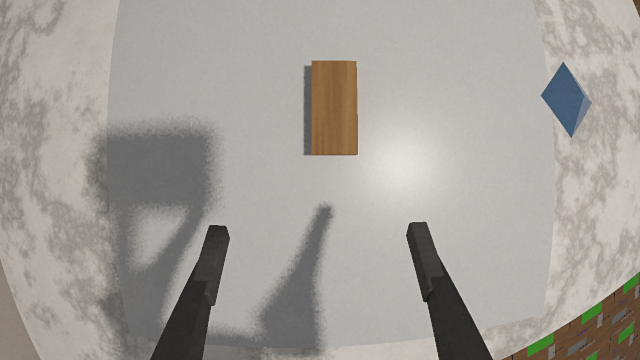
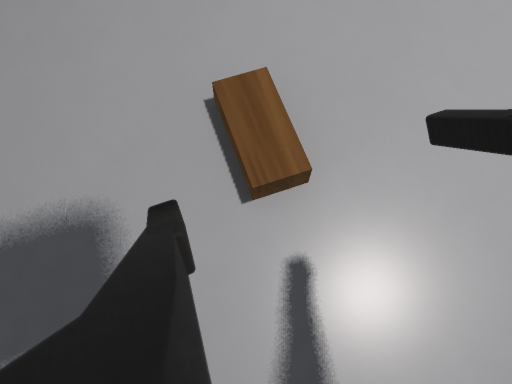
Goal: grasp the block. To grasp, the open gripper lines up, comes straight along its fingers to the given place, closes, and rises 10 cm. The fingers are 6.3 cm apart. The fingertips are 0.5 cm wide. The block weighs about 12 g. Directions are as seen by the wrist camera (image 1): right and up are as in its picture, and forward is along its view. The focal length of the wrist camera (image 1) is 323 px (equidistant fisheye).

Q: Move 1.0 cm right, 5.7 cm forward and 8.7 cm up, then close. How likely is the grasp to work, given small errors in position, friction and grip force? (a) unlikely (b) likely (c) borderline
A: a

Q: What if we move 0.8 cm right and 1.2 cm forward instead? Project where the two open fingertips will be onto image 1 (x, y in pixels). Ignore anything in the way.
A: (256, 227) and (417, 224)

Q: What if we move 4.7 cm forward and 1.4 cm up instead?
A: (254, 189) and (382, 187)
